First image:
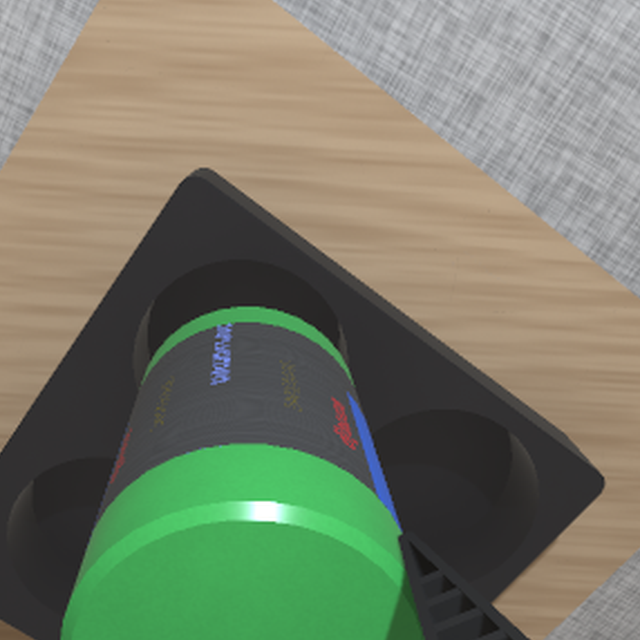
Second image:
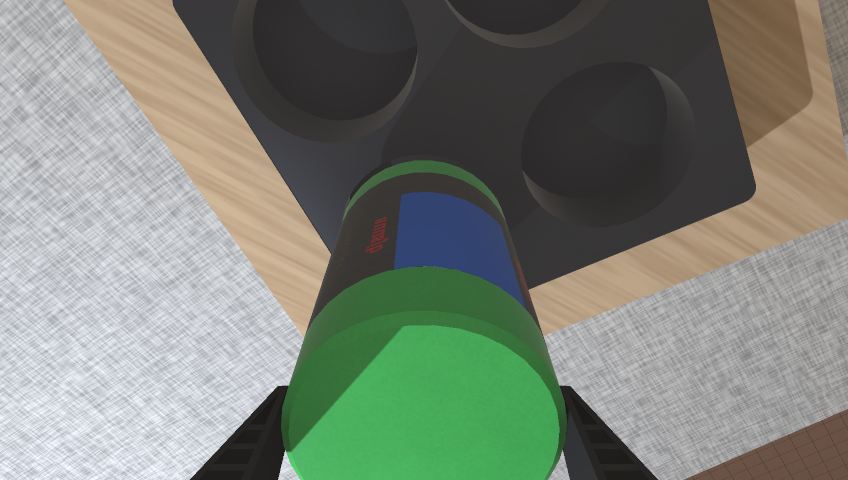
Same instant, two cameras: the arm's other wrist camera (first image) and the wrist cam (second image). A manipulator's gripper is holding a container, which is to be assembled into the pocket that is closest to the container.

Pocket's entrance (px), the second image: (422, 231)
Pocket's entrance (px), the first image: (240, 367)
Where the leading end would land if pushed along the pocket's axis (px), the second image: (424, 216)
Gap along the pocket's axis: 19.1 mm
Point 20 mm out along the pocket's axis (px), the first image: (237, 389)
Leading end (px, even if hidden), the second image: (424, 238)

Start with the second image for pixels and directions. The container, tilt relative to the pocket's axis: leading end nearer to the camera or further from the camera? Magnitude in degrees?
Further, 3 degrees

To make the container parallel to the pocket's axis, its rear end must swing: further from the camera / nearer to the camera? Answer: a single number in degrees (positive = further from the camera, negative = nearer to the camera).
3
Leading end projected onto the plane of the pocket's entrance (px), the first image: (249, 386)
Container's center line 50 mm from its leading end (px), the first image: (247, 498)

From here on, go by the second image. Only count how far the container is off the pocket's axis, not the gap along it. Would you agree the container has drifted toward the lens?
Yes
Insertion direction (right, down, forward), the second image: [0.00, -0.46, 0.89]
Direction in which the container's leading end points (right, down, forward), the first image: [0.00, -0.41, 0.91]
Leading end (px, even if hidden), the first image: (247, 408)

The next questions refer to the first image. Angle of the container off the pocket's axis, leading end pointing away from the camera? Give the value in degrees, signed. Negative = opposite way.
-3
